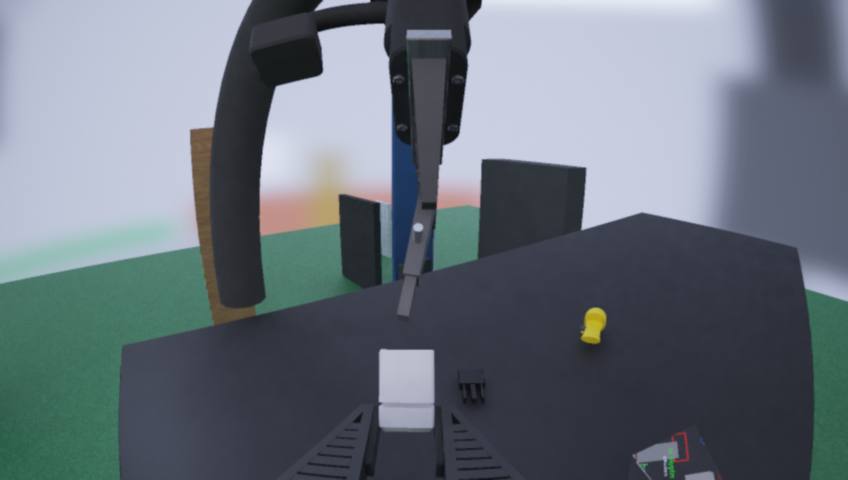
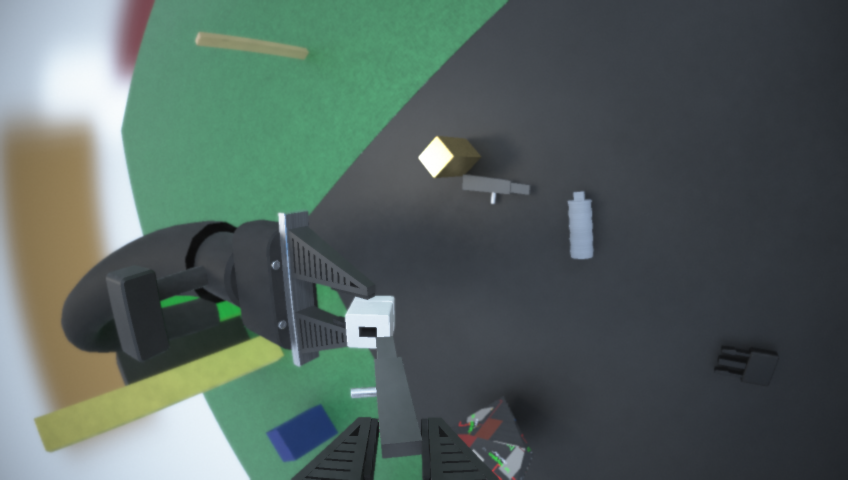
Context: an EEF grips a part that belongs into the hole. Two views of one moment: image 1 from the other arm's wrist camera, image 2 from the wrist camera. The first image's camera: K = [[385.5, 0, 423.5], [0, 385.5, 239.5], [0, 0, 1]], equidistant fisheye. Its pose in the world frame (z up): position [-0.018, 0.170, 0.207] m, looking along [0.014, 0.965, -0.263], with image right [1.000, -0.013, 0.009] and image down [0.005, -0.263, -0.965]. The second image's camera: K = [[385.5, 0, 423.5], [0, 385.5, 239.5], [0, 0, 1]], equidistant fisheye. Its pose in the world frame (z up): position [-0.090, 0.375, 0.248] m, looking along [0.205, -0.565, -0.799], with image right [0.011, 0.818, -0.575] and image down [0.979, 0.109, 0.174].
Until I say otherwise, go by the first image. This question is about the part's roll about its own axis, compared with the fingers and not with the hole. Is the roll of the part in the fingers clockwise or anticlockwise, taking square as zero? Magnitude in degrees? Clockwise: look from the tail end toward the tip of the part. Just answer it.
clockwise, 1 degree

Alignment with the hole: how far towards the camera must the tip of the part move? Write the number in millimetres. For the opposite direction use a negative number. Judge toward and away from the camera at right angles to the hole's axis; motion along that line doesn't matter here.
8.4

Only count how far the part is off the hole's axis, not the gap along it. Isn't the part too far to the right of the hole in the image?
No

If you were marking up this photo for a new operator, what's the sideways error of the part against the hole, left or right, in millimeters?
Left, 1.7 mm

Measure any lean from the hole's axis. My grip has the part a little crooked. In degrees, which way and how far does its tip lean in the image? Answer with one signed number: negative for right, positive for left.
10°

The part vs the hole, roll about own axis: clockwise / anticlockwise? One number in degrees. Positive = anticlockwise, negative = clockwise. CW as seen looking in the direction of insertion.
0

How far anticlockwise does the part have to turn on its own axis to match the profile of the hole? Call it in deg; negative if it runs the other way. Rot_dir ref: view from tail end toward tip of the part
0

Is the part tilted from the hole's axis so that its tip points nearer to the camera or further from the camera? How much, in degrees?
nearer, 11 degrees

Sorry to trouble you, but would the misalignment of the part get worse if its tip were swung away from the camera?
No
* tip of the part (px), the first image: [403, 318]
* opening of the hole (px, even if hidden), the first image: [408, 351]
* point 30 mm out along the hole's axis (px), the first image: [408, 258]
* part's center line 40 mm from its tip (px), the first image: [423, 219]
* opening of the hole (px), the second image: [367, 332]
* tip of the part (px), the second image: [384, 340]
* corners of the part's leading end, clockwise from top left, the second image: [375, 337], [392, 335], [393, 343], [376, 345]
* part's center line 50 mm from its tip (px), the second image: [400, 442]
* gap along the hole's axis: 11.4 mm
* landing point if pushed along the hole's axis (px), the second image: [387, 328]
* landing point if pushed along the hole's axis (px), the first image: [402, 352]

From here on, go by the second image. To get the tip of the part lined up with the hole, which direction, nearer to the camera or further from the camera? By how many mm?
further, 4.4 mm

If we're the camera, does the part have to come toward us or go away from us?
away from us
